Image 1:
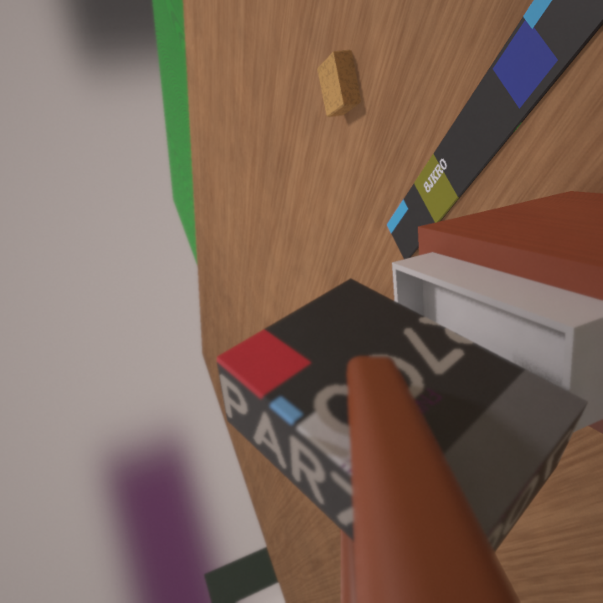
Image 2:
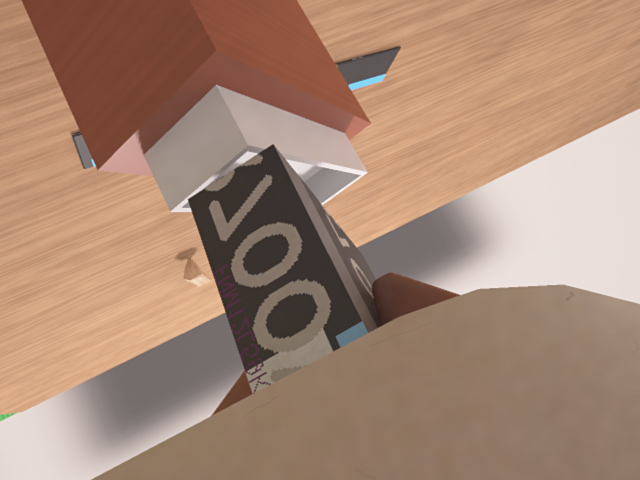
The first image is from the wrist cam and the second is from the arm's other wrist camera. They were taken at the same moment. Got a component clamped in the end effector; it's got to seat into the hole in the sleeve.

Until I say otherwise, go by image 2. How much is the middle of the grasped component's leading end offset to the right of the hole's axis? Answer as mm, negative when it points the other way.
-4
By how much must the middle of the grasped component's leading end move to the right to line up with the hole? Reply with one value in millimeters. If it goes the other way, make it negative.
+4
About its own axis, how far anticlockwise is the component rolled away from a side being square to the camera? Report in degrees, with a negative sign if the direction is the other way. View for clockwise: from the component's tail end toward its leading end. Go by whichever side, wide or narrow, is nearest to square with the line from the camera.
+12
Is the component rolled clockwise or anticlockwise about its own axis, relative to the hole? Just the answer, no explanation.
Clockwise
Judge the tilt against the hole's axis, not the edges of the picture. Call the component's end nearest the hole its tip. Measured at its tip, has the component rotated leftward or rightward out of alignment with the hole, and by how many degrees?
Rightward, 2°
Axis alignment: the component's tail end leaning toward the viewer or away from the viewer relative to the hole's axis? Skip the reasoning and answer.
Toward
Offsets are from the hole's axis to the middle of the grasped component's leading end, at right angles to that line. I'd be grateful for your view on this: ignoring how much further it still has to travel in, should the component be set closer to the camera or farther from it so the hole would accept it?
farther
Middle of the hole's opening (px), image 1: [462, 332]
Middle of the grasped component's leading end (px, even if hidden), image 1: [444, 361]
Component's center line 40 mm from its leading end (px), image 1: [321, 467]
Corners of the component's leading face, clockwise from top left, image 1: [353, 280], [585, 400], [555, 462], [351, 336]
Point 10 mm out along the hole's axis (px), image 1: [430, 343]
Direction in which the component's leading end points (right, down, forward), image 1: [0.73, -0.42, 0.54]
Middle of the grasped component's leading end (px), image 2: [291, 230]
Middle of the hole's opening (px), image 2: [286, 188]
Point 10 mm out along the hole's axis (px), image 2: [304, 221]
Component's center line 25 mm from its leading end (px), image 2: [333, 319]
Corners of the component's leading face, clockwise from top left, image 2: [190, 196], [271, 145], [359, 253], [305, 286]
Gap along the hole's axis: 13 mm
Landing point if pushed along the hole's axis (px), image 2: [267, 185]
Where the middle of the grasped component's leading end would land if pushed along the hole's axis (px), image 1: [488, 346]
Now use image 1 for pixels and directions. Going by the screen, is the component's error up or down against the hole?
The error is down on the screen.
